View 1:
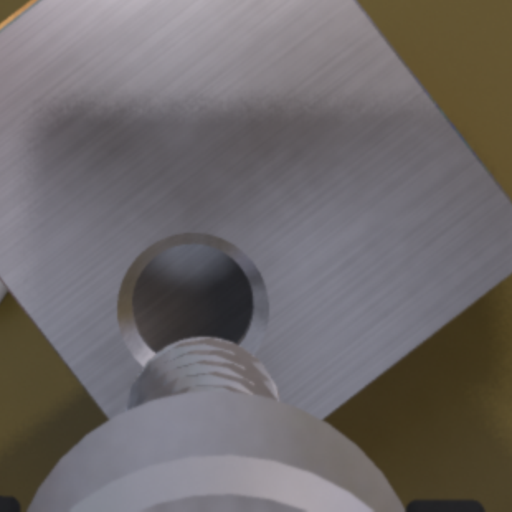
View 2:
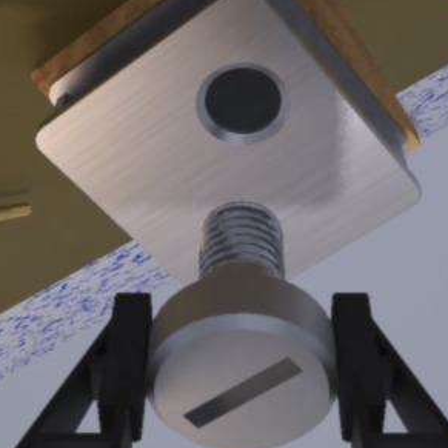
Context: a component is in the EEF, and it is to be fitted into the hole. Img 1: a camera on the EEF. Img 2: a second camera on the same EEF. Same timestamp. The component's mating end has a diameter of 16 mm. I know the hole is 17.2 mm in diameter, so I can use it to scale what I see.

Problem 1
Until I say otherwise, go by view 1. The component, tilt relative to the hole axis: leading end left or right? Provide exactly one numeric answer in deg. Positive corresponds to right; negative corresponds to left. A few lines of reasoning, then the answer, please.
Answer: Leading end at (204, 411)
10 mm back along its center line: (207, 461)
If it were straight, that would be at (207, 461)
The difference has a component of 0.0 px right
At about 10.96 px/mm, that's 0.0 / 10.96 = 0.0 mm
Its tail end leans asin(0.0 / 10) = 0° that way
So: 0

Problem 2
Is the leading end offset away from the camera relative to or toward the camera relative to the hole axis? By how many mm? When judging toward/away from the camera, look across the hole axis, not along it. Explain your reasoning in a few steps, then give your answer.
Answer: View 1: leading end at (204, 411), hole at (193, 309)
View 2: leading end at (241, 232), hole at (243, 104)
Let g be the gap along the axis, d the offset away from view 1's camera, and s the offset to the right in view 1
s ≈ 0.6 mm
In view 1 it looks 9.7 mm out along the axis: 0.34 g + 0.94 d - 0.01 s = 9.7
In view 2 it looks 24.2 mm out along the axis: 0.5 g - 0.86 d + 0.05 s = 24.2
Solving: g = 40.7 mm, d = -4.4 mm
So: toward, 4.4 mm

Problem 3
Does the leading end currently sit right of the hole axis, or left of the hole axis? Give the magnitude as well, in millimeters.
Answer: right, 0.6 mm
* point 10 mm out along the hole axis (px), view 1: (194, 336)
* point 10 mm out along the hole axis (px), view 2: (243, 128)
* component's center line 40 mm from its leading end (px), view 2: (241, 389)
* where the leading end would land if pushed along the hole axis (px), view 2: (241, 121)
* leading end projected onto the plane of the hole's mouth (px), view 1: (195, 277)

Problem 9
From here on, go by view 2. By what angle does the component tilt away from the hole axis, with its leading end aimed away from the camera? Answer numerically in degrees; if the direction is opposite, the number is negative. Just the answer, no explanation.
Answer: 0

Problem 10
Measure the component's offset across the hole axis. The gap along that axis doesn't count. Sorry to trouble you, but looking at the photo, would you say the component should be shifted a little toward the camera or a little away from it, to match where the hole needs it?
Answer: toward

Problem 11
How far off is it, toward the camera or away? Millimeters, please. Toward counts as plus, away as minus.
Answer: -4.4 mm
